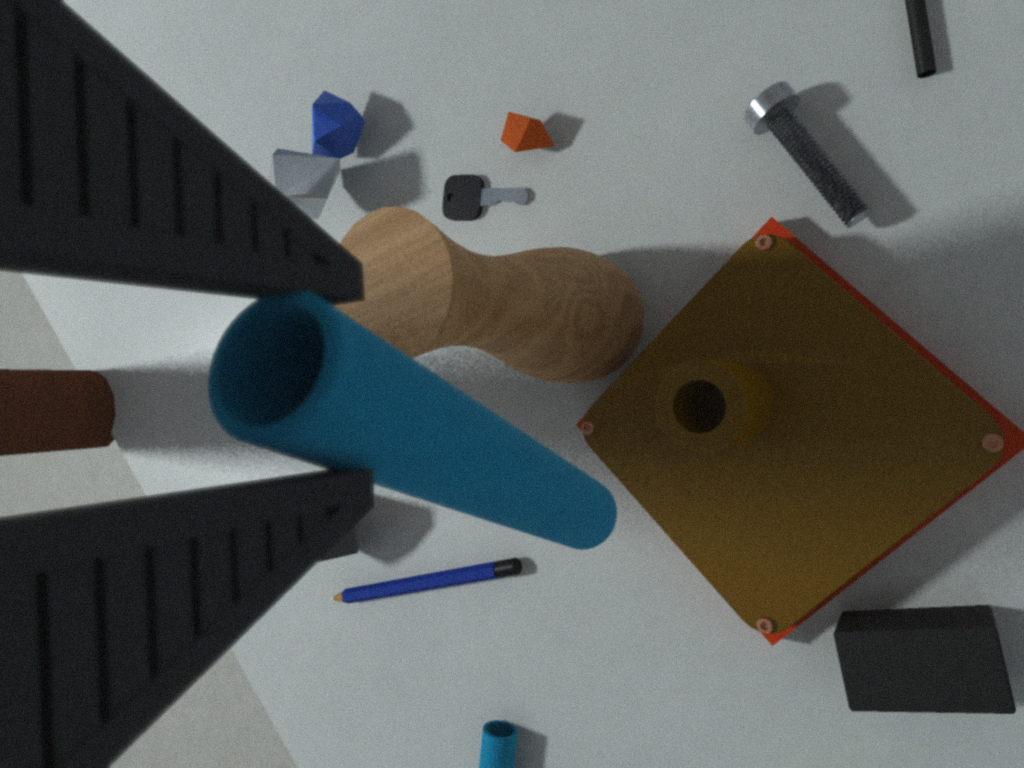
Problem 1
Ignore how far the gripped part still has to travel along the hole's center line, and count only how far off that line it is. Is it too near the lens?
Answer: No

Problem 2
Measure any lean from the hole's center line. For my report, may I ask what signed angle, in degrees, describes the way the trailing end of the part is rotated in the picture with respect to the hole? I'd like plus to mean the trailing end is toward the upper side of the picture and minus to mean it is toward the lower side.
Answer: +15°

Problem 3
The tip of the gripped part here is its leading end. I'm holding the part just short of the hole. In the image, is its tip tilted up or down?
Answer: Down

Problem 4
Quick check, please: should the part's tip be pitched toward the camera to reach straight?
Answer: Yes

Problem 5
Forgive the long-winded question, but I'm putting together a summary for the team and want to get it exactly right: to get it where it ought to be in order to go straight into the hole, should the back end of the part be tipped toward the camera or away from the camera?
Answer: Away

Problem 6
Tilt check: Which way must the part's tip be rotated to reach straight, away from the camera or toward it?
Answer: The tip must be rotated 12° toward the camera.

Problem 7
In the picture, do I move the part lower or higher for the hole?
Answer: Move it higher in the picture.

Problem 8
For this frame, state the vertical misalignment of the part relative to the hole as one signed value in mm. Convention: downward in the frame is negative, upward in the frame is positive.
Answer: -19 mm

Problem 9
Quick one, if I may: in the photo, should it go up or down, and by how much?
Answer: Up, 19 mm
